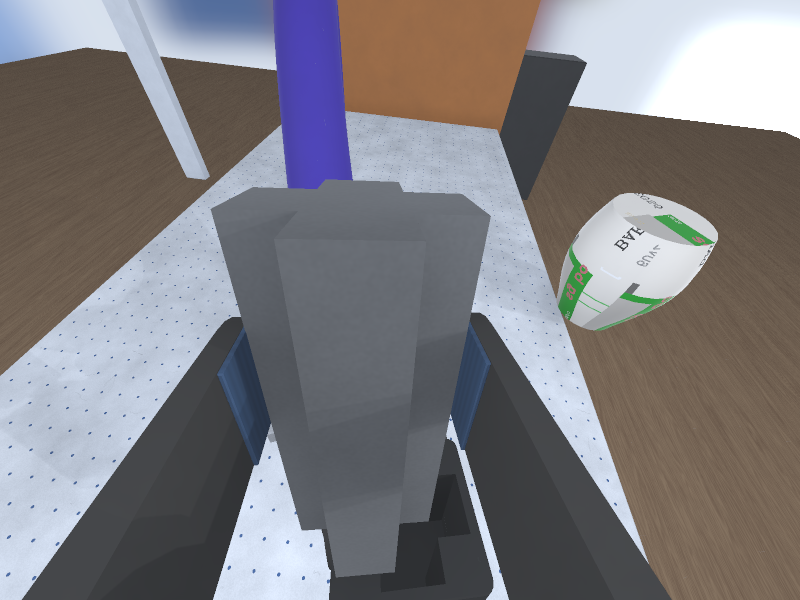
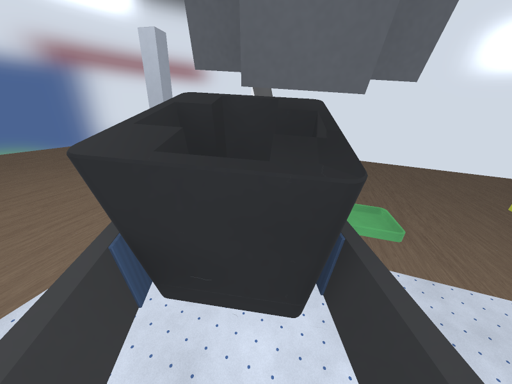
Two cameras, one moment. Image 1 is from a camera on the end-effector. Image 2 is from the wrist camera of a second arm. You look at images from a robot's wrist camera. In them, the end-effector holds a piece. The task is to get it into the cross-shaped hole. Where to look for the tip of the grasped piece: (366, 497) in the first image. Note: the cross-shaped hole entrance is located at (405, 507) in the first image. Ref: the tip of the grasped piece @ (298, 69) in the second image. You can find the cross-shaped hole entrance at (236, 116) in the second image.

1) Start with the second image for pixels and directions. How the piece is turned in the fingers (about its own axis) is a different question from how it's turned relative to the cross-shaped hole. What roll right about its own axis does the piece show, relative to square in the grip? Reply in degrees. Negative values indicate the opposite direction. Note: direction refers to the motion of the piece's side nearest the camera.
-1
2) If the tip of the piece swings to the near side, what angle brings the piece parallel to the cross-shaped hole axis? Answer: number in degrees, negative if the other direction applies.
2
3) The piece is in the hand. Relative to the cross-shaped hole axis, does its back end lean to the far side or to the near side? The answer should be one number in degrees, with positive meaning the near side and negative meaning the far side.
2
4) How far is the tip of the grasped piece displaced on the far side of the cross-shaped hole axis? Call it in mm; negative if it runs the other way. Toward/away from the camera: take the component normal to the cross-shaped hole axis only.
-1
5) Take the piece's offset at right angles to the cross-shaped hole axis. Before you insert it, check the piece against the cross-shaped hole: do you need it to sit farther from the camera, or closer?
Farther
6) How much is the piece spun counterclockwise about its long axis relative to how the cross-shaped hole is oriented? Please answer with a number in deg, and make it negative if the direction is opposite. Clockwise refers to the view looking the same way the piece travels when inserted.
-1
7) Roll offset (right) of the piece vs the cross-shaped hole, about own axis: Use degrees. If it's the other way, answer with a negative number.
-1
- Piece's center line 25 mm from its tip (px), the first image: (365, 449)
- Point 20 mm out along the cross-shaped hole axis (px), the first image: (409, 476)
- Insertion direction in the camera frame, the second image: [-0.03, 0.78, 0.63]
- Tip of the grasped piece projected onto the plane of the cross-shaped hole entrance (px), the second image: (291, 119)
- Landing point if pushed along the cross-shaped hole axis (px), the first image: (367, 511)
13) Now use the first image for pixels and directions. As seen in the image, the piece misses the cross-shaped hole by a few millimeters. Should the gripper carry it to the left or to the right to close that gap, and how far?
To the right, 13 mm
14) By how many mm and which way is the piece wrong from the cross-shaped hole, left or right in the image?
13 mm left
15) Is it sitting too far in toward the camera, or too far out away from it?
Too far in toward the camera
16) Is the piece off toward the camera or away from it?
toward
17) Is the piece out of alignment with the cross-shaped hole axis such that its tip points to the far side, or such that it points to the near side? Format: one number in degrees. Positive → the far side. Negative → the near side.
-2
